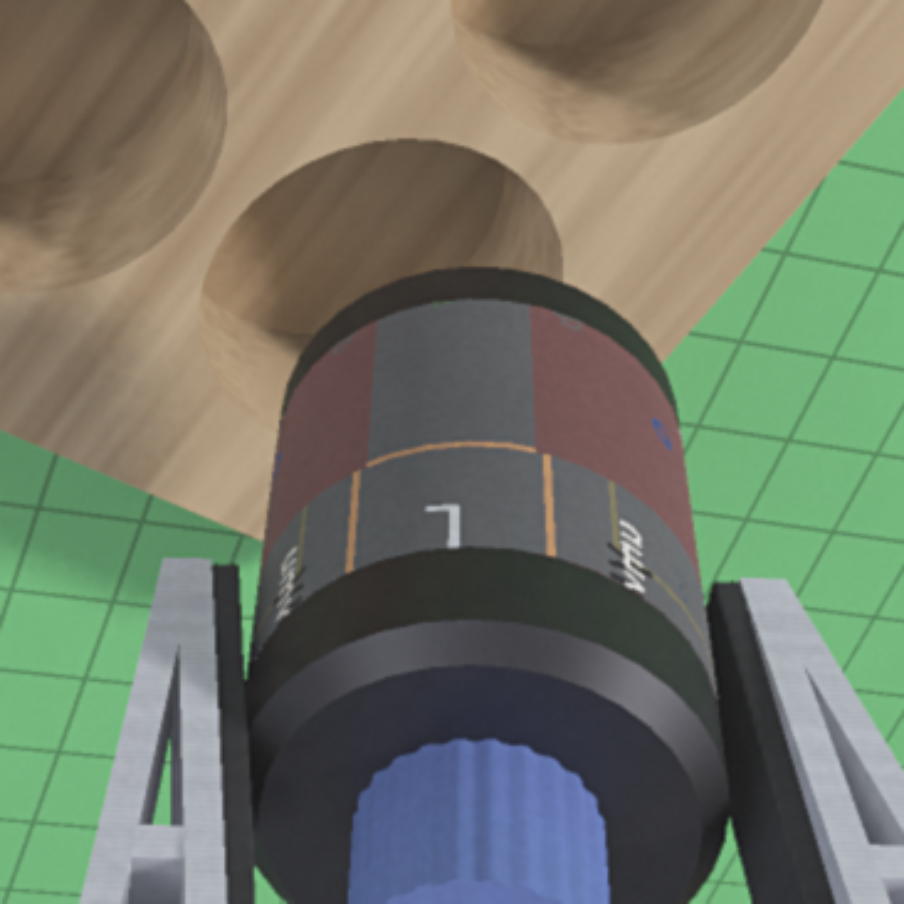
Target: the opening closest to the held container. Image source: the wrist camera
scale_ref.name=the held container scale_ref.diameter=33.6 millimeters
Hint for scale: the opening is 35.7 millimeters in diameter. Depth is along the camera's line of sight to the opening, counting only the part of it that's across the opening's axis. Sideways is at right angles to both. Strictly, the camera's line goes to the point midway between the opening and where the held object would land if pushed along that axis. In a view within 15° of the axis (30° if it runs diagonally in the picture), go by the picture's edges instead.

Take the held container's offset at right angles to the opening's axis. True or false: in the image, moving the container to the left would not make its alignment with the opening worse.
True
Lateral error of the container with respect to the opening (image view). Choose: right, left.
Right
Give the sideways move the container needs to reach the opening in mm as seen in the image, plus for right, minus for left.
-3.6 mm
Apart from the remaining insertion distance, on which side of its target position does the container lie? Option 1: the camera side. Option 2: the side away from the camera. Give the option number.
1
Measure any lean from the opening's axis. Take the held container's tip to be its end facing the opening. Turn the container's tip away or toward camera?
toward
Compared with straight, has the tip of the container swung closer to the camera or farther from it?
farther
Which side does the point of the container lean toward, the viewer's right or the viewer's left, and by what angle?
The viewer's right, 14°
